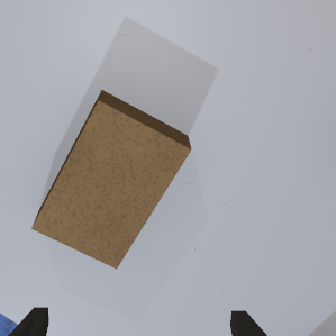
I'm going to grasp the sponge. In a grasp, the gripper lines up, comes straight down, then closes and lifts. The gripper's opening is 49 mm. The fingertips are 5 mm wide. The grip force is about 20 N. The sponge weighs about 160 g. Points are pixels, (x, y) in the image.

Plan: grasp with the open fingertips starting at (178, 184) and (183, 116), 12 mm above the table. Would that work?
No
